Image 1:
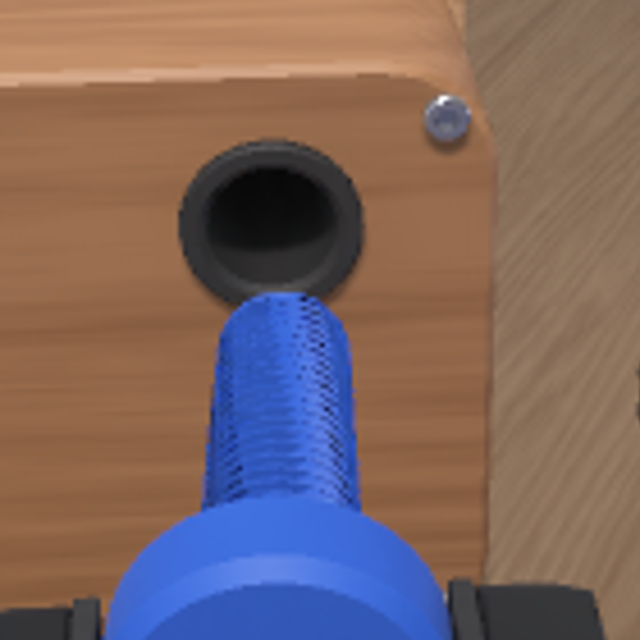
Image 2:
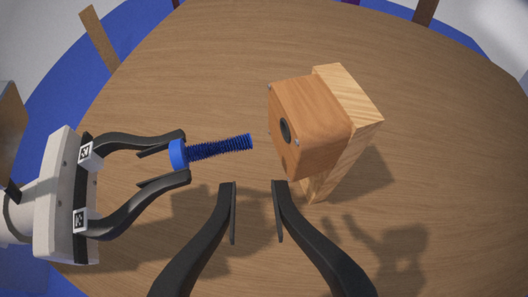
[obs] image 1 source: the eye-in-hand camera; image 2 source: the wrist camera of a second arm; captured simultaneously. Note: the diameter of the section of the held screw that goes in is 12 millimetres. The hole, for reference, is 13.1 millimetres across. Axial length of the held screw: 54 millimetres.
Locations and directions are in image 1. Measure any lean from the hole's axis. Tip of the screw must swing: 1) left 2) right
1
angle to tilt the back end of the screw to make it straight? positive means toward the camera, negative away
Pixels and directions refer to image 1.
-4.3°
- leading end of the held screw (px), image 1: (283, 350)
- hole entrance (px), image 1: (271, 231)
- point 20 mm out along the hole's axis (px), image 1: (277, 328)
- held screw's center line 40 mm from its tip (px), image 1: (279, 599)
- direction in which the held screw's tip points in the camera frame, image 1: [-0.04, -0.41, 0.91]
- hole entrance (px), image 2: (284, 130)
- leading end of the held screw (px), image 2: (250, 140)
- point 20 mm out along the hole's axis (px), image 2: (256, 138)
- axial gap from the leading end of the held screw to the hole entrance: 24 mm
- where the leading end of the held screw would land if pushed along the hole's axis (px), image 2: (284, 131)
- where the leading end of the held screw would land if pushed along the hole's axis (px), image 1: (276, 231)
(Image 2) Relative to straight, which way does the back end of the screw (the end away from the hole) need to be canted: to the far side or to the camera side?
Far side
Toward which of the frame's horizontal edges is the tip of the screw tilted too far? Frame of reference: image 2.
Toward the bottom edge
